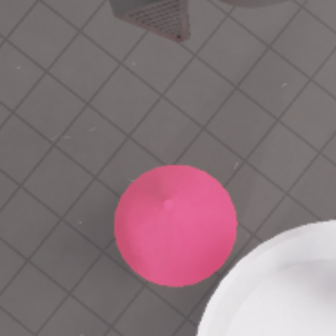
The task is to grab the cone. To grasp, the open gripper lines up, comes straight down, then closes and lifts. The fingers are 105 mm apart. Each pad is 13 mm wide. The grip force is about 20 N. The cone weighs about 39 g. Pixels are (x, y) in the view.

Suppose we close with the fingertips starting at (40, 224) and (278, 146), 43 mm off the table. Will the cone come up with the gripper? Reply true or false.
false
